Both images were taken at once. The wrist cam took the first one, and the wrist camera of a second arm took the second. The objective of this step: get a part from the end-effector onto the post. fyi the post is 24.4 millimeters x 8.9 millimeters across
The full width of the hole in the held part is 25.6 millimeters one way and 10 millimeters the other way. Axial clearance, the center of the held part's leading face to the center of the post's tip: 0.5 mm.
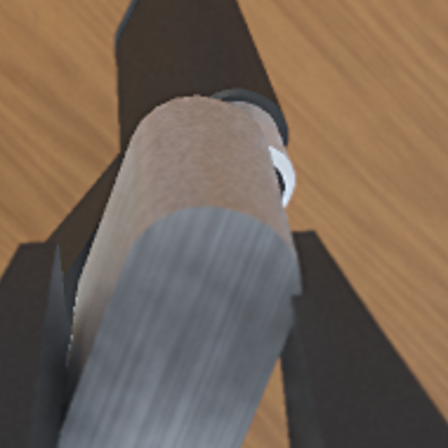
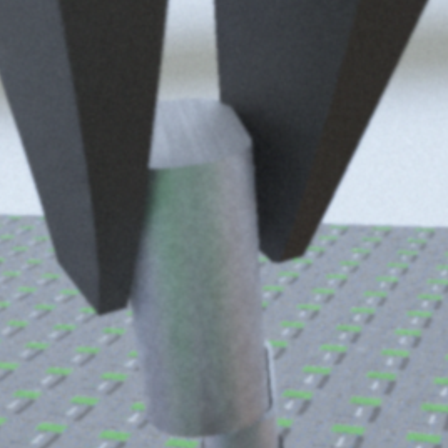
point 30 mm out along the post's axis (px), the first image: (242, 385)
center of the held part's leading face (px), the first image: (171, 231)
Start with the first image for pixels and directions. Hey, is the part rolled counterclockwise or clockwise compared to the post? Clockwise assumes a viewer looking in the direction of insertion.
counterclockwise
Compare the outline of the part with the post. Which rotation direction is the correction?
Clockwise
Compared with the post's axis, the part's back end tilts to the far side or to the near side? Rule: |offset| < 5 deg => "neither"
neither
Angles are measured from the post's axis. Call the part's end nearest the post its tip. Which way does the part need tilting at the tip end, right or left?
Left
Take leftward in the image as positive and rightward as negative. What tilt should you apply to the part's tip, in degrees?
2°
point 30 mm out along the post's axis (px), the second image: (228, 138)
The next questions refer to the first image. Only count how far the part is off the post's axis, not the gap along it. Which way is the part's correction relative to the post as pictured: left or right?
Right
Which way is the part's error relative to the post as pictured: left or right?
Left
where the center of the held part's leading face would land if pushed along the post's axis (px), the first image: (171, 230)
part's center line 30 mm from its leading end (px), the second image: (175, 139)
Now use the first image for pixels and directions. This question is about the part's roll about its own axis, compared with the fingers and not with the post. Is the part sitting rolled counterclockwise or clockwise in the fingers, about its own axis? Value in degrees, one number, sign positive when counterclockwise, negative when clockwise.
-22
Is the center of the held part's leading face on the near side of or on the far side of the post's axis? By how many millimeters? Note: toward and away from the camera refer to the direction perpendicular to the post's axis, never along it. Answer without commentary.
near side, 2.5 mm
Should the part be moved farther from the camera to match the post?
Yes
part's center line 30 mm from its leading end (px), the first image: (176, 367)
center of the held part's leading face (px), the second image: (199, 376)
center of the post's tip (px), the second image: (238, 376)
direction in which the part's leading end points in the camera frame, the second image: [0.11, 0.88, 0.46]
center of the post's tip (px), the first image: (215, 246)
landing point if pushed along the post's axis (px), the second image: (200, 379)
